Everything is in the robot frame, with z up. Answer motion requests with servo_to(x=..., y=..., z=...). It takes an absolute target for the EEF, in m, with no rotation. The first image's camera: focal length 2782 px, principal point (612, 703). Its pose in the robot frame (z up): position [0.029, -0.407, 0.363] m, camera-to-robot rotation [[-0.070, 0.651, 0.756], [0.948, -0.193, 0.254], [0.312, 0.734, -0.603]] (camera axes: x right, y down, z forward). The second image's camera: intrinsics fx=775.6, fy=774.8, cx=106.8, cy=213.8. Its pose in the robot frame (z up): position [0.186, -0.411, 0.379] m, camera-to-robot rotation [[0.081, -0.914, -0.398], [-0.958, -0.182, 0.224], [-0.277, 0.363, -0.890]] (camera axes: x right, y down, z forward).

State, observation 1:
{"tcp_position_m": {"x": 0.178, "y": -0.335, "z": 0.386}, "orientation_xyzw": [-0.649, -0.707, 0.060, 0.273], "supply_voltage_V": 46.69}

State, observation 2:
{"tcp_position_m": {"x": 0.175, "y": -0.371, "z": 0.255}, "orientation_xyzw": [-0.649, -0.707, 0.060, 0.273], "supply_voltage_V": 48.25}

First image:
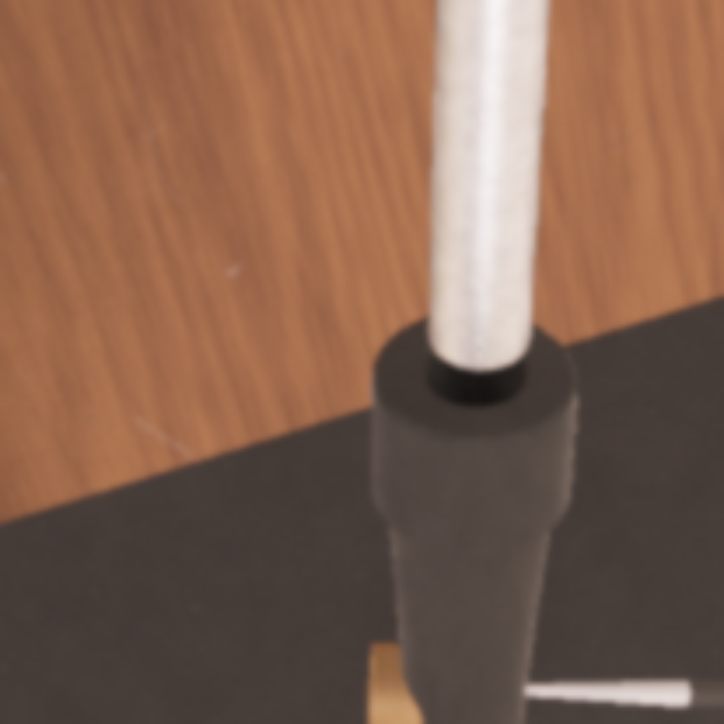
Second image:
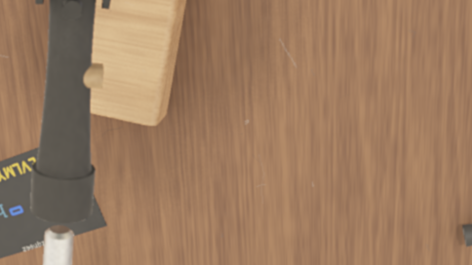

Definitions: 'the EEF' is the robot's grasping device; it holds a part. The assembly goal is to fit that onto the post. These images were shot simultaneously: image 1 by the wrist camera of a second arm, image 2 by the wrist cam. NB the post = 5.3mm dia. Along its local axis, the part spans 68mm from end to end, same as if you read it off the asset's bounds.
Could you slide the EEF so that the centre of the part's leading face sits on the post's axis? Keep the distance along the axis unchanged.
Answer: servo_to(x=0.175, y=-0.371, z=0.256)
